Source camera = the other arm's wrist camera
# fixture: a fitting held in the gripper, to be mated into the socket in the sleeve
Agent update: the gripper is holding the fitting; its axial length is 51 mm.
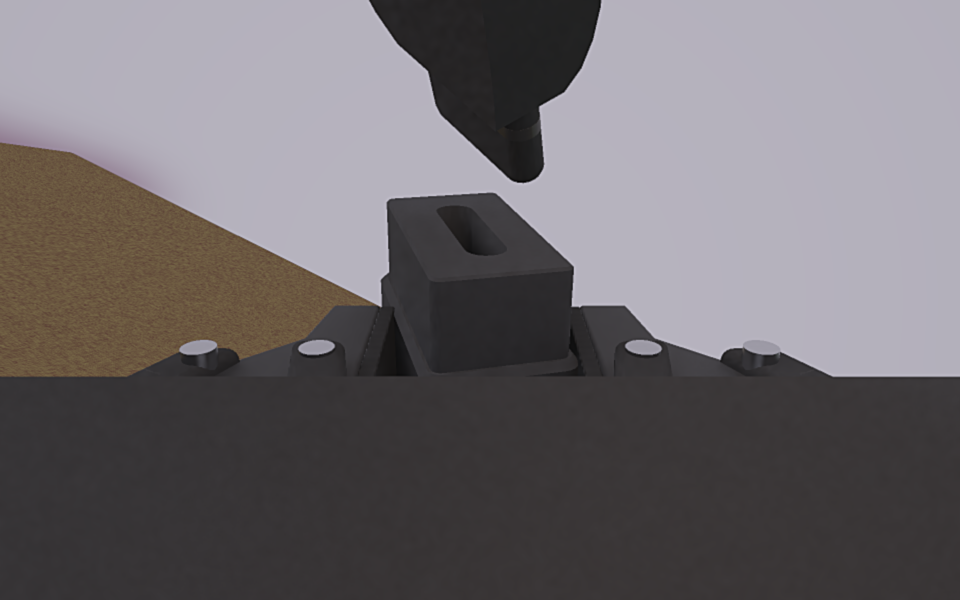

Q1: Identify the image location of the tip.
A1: (488, 137)
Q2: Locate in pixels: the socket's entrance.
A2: (469, 228)
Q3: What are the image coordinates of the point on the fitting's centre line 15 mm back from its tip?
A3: (473, 48)
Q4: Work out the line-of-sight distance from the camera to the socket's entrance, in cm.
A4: 11.3 cm
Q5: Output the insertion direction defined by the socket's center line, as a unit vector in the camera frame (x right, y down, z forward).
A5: [-0.01, 0.92, 0.40]
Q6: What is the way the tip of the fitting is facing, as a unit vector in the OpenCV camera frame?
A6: [0.13, 0.58, 0.80]
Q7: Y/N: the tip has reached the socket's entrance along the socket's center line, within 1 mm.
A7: no
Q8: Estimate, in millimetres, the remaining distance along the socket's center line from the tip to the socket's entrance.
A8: 13.0 mm
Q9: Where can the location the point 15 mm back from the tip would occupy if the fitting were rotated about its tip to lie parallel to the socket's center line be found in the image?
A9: (489, 26)
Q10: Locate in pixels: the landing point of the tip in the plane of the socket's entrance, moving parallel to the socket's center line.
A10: (486, 224)
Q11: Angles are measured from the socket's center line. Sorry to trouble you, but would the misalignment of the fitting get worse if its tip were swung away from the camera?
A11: Yes
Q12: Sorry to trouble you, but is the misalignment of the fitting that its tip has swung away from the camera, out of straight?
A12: Yes
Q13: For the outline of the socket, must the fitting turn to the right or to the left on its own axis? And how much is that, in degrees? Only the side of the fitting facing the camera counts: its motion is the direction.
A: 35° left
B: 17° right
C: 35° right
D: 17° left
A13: D
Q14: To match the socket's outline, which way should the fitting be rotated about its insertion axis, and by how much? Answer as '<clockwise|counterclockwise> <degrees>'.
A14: clockwise 17
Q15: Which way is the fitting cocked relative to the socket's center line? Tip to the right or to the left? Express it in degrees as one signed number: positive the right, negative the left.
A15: +8
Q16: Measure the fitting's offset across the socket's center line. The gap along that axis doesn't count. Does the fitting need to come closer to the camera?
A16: Yes.
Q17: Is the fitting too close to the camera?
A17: No.
